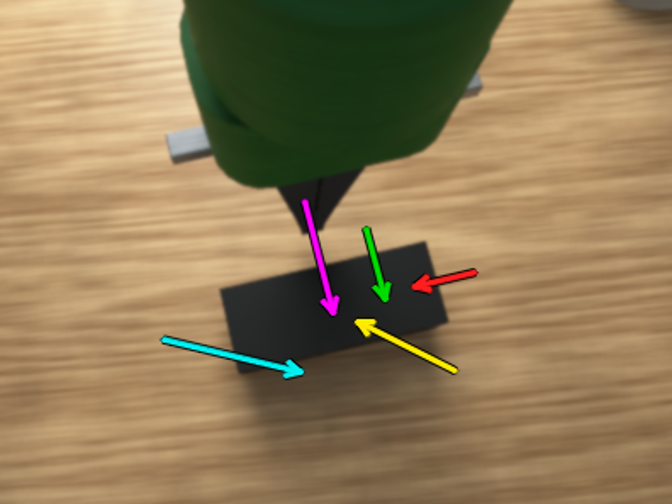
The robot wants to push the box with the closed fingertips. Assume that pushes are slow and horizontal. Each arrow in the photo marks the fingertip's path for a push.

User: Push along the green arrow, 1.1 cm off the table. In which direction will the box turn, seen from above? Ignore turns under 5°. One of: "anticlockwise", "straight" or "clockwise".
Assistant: clockwise
